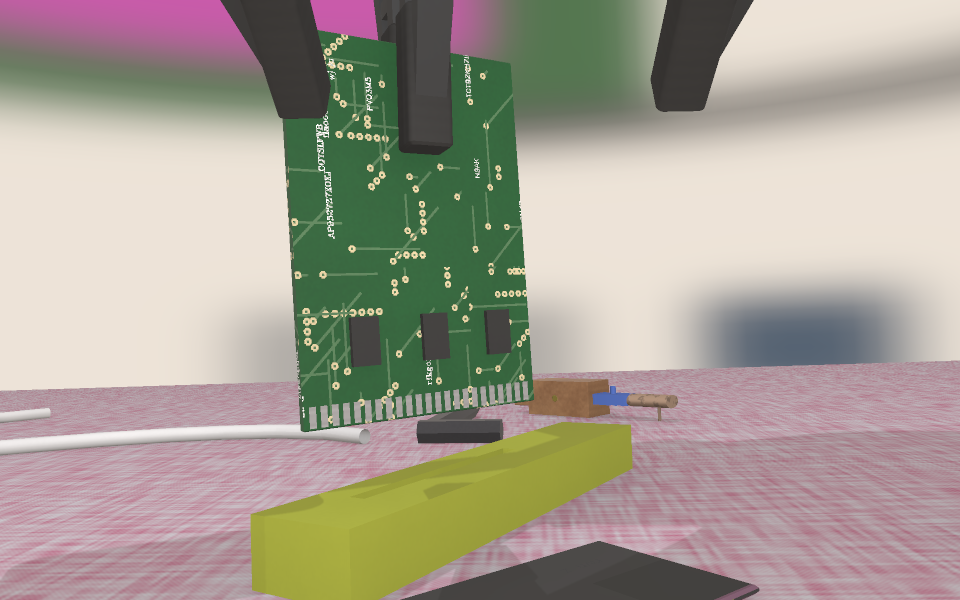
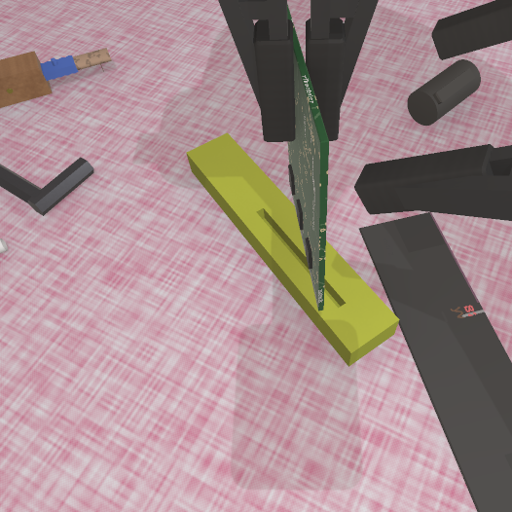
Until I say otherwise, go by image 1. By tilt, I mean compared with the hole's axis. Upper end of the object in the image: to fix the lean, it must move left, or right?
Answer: right
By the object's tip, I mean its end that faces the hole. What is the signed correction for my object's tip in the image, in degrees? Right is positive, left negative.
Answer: -2°
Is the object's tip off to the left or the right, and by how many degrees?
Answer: The right, 2°
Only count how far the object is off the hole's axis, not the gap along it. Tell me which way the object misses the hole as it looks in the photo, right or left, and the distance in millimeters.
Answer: Left, 2.7 millimeters
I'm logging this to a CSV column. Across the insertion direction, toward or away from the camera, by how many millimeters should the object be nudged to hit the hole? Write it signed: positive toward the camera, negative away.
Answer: -3.8
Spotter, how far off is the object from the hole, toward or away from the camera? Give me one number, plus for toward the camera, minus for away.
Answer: +3.8 mm
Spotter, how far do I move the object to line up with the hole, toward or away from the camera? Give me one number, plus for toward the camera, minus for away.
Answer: -3.8 mm
